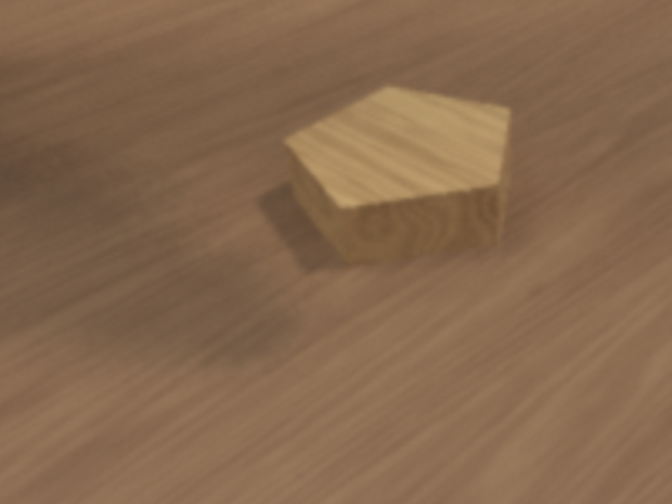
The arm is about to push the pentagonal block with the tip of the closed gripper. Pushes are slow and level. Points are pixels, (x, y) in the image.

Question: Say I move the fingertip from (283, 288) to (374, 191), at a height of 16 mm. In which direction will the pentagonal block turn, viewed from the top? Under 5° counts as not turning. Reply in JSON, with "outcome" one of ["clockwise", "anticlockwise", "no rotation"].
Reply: {"outcome": "no rotation"}
